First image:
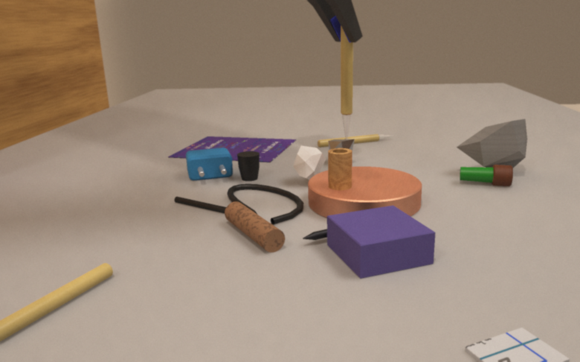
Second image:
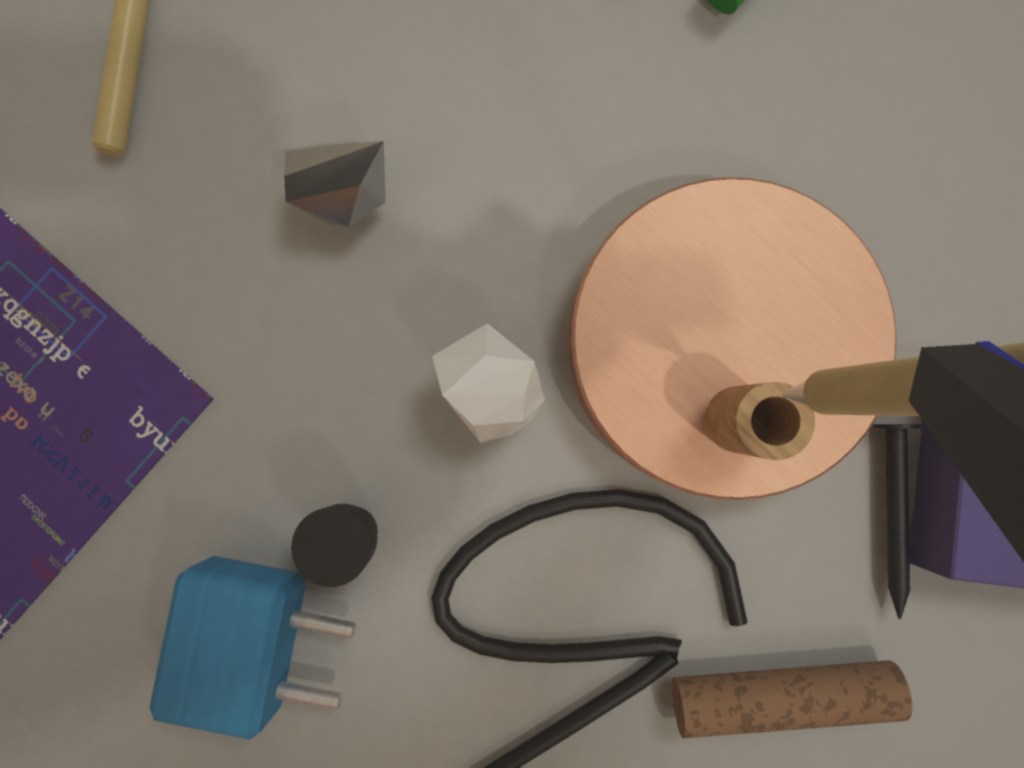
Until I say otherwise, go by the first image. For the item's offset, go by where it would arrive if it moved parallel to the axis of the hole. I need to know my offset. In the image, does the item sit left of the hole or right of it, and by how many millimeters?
Right of it, 4.6 mm
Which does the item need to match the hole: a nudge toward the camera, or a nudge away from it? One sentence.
It needs a nudge toward the camera.
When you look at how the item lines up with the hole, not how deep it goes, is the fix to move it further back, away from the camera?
No
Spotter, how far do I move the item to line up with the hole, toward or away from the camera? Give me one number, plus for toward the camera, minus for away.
+3.4 mm
